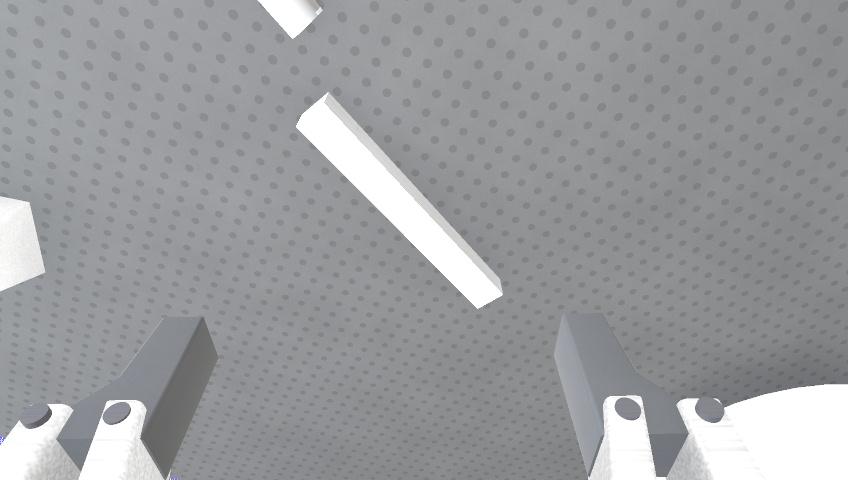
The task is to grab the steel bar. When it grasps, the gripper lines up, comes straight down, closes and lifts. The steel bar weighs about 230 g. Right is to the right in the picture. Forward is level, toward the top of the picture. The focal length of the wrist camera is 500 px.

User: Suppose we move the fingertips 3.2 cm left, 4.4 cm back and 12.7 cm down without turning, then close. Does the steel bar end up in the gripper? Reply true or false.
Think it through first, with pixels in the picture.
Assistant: Open fingertips: [256, 211] and [423, 209]
Their height above the table: 0.2 cm
Way in: a finger hits the steel bar at [442, 230].
Answer: false

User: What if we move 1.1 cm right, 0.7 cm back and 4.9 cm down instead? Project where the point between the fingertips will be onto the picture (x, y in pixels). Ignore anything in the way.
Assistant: [427, 241]

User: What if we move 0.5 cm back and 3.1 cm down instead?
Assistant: [391, 271]
